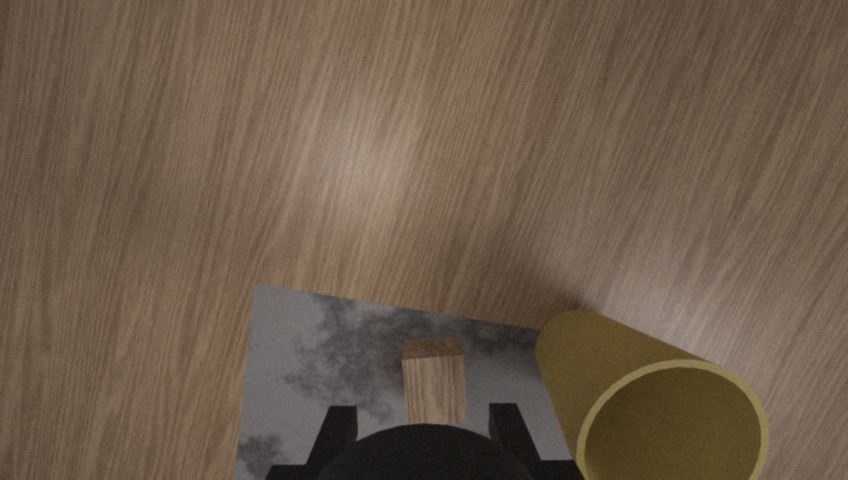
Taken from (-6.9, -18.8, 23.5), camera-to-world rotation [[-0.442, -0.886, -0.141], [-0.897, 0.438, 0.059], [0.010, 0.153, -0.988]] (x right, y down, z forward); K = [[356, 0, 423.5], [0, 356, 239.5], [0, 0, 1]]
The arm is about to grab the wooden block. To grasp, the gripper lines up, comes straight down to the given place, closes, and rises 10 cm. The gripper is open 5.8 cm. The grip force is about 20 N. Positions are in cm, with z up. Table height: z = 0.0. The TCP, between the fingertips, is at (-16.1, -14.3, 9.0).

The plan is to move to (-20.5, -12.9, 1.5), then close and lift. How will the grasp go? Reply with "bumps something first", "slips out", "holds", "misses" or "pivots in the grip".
holds

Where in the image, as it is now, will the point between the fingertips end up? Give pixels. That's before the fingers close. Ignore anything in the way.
(432, 407)

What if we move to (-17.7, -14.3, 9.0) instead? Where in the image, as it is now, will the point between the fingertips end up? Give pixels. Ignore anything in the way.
(439, 445)

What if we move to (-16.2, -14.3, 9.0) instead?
(424, 417)
